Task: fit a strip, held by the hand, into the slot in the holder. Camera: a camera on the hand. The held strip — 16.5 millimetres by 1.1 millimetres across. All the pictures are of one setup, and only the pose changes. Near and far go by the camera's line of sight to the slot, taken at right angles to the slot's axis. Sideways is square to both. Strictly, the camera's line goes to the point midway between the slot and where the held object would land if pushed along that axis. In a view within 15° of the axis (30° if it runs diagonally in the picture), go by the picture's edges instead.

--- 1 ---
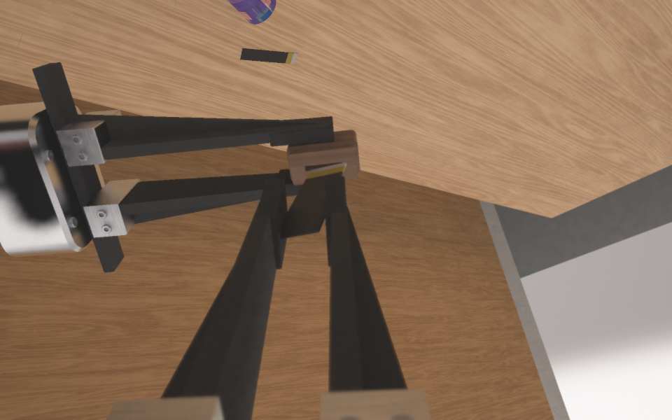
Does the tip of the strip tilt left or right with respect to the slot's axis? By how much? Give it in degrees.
right, 10 degrees

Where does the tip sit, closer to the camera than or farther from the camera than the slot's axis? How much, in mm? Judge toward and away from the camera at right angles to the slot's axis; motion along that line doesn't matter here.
closer, 4.9 mm
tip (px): (328, 167)
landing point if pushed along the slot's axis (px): (328, 156)
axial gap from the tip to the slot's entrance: 13.1 mm

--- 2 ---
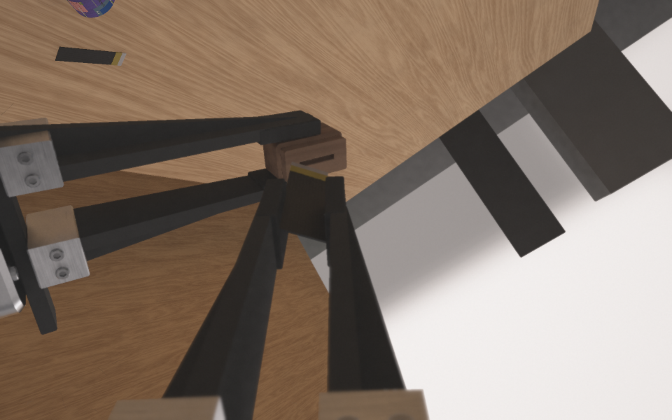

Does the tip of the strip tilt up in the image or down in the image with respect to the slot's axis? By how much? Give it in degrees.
up, 18 degrees

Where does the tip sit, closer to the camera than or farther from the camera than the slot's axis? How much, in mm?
closer, 5.0 mm
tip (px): (309, 168)
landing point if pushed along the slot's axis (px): (303, 163)
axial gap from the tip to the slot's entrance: 6.1 mm

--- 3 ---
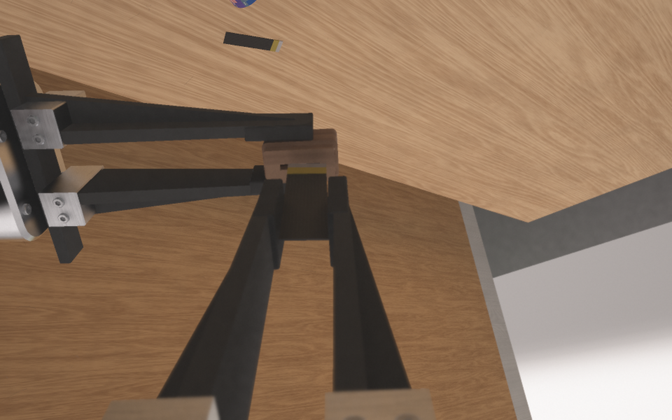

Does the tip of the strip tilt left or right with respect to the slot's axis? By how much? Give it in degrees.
left, 1 degree

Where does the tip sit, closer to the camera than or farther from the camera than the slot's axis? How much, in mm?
closer, 1.8 mm
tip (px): (307, 164)
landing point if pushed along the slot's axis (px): (307, 163)
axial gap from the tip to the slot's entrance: 1.6 mm

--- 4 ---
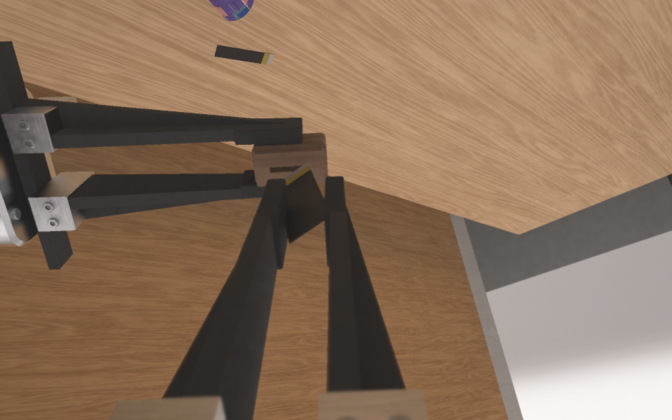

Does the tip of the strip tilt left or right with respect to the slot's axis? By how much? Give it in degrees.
left, 7 degrees

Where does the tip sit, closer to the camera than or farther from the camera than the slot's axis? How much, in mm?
farther, 0.6 mm
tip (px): (292, 173)
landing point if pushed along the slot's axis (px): (293, 170)
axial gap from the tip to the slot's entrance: 3.9 mm

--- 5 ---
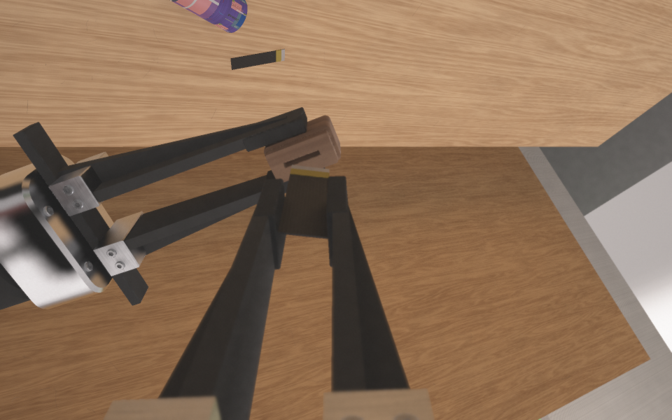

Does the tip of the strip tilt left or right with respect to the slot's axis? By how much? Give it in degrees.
right, 1 degree

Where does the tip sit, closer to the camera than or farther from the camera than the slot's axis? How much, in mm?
closer, 1.8 mm
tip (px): (310, 168)
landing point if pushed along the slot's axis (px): (311, 156)
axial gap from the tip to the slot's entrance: 13.7 mm

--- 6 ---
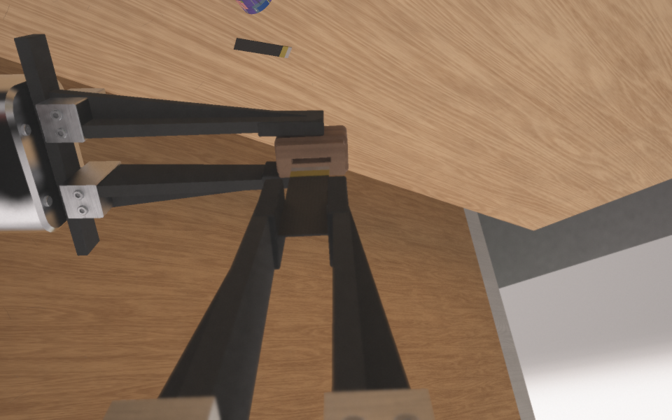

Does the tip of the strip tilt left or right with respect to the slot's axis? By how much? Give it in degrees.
0 degrees

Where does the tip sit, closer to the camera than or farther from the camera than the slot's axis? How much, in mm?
0.0 mm
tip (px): (310, 168)
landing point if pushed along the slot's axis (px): (311, 160)
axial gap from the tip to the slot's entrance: 9.3 mm

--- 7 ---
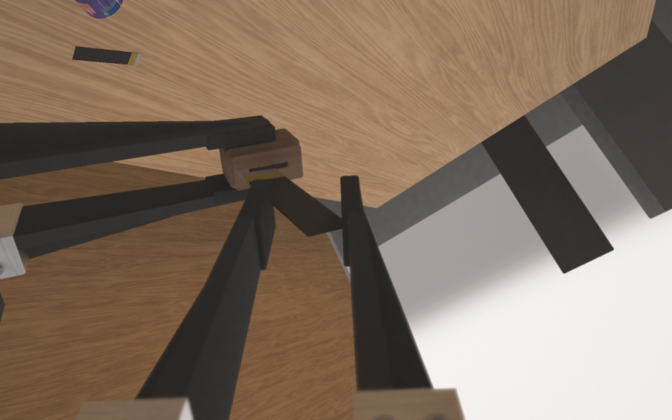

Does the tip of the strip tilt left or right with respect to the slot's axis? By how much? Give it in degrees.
left, 9 degrees
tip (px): (257, 172)
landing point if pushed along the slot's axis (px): (255, 169)
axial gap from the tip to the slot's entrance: 3.3 mm

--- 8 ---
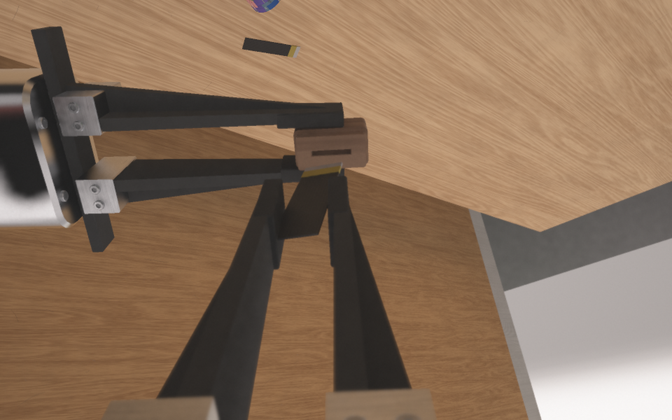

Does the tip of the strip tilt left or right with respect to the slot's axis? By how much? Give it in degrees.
right, 8 degrees

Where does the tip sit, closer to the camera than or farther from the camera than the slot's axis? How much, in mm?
farther, 3.6 mm
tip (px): (324, 166)
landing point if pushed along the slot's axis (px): (324, 159)
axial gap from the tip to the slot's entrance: 8.0 mm
